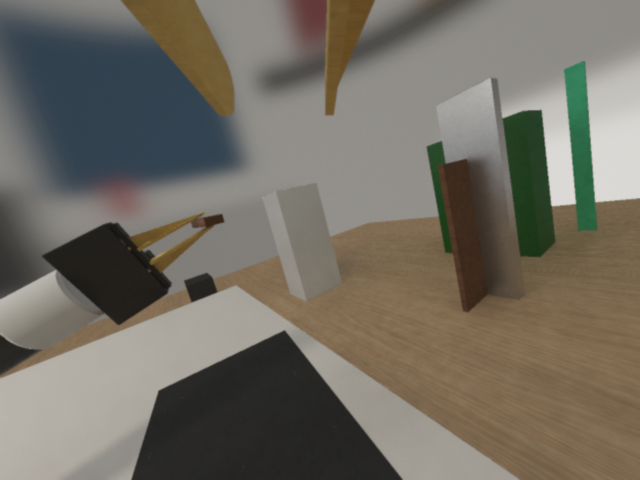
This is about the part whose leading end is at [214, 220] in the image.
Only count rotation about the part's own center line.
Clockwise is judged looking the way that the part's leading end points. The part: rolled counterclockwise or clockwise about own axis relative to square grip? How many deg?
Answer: Counterclockwise, 18.5°
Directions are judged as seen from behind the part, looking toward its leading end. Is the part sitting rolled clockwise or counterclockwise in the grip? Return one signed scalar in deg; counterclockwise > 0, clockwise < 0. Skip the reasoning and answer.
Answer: 18.5
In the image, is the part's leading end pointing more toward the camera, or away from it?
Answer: Toward
